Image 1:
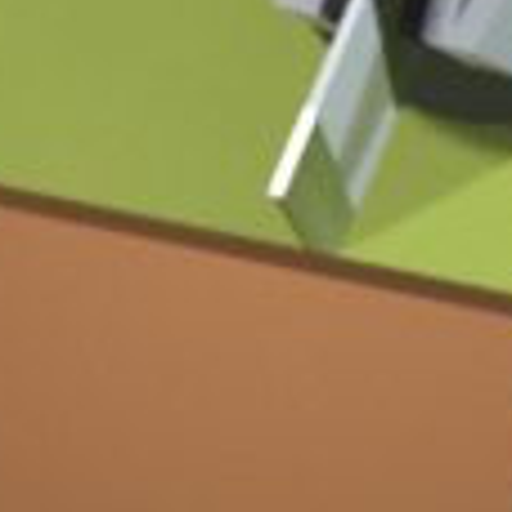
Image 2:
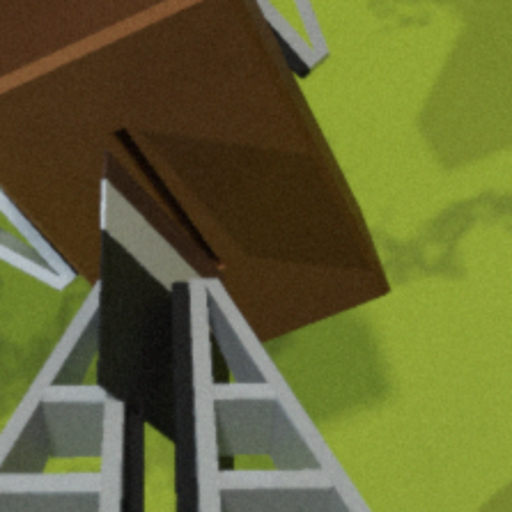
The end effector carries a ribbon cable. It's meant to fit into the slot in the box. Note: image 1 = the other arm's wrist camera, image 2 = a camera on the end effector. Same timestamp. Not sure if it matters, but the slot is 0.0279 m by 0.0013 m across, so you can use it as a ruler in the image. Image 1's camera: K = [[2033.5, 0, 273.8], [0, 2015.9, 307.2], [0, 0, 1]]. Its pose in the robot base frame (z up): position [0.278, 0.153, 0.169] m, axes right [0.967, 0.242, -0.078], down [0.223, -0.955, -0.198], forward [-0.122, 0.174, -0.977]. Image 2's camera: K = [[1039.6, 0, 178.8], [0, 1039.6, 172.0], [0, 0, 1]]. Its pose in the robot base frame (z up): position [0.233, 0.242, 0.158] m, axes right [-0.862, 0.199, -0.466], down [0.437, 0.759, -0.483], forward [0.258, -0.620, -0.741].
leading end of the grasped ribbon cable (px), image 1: (303, 240)
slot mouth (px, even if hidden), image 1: (291, 307)
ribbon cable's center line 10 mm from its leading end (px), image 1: (380, 58)
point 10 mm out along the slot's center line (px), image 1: (337, 119)
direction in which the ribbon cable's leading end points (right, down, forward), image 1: [-0.38, 0.92, -0.07]
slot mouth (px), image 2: (173, 205)
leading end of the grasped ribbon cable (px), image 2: (168, 217)
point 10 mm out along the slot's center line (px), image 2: (187, 273)
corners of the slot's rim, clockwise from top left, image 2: (113, 134), (124, 129), (223, 266), (213, 270)
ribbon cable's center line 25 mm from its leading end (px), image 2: (172, 425)
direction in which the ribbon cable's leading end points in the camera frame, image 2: [-0.02, -0.78, 0.63]
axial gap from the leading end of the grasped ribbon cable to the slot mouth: 3.3 mm
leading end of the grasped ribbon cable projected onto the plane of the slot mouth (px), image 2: (164, 196)
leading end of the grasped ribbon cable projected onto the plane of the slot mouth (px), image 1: (288, 303)
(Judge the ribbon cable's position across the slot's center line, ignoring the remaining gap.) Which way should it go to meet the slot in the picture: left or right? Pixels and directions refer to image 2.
Right
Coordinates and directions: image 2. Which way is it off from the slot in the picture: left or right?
Left
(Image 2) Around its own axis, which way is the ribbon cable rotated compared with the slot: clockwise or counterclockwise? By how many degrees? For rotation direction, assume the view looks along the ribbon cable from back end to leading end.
counterclockwise, 4.8 degrees
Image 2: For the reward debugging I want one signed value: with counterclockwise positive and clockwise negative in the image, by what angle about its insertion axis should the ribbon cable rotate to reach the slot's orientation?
-4.8°
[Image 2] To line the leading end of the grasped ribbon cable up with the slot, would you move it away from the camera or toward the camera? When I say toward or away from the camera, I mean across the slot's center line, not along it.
away
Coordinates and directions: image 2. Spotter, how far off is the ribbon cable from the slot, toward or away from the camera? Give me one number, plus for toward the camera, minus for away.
+1.9 mm
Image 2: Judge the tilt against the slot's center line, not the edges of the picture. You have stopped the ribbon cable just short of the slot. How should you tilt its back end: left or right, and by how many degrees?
Right, 8.5°
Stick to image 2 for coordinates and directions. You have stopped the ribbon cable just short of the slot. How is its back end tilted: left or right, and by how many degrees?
Left, 8.5°
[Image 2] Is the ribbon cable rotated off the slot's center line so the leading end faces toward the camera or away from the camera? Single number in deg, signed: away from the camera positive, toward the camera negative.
-3.5
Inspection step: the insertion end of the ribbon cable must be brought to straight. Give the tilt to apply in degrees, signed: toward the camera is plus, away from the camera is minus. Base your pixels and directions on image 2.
-3.5°
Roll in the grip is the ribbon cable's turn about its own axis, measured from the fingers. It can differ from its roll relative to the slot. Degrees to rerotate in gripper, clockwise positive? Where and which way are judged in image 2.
+29.1°
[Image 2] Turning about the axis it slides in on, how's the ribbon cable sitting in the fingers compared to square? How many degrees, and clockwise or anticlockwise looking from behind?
29.1 degrees anticlockwise
